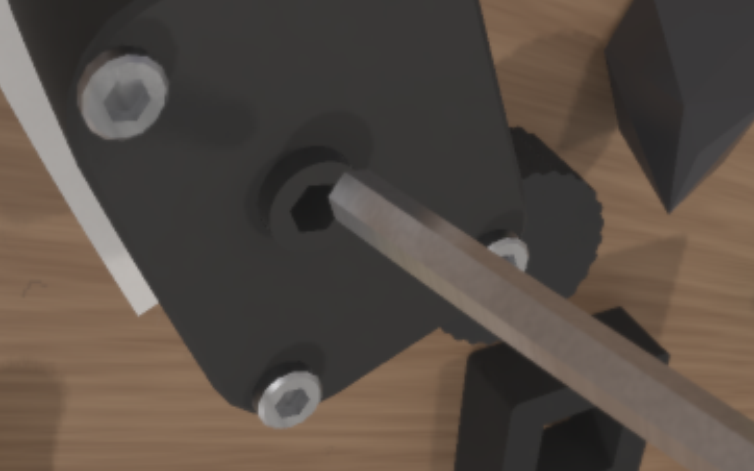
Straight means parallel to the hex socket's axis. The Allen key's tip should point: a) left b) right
b
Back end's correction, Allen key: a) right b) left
b
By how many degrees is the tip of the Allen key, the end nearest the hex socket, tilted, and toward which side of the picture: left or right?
11° to the left
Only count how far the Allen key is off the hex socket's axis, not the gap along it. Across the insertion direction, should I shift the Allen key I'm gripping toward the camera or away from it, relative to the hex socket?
I should shift it away from the camera.
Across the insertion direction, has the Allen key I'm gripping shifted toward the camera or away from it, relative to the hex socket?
It has shifted toward the camera.
